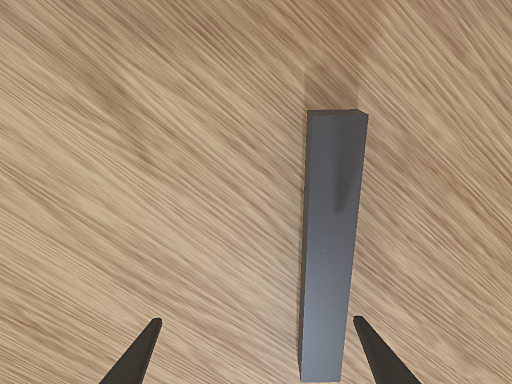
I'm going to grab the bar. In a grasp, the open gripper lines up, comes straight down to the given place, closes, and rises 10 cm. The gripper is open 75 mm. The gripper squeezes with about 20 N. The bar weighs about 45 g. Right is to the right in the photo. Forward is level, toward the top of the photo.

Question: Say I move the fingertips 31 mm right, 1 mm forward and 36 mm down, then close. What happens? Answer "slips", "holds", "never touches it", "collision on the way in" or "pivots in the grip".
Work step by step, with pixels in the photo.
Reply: Open fingertips: [244, 265] and [397, 264]
Their height above the table: 10 mm
Way in: clear.
The fingers overlap it by 6 mm from their tips.
Width at the pads: 21 mm
Once gripped, the pads press on it head-on.
Weight: about 45 g
Center of mass: [325, 262], 1 mm horizontally from the middle of where it's gripped
The pads can hold that.
Answer: holds

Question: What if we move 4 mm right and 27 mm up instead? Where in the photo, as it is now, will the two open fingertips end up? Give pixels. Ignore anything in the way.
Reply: [151, 383] and [388, 381]
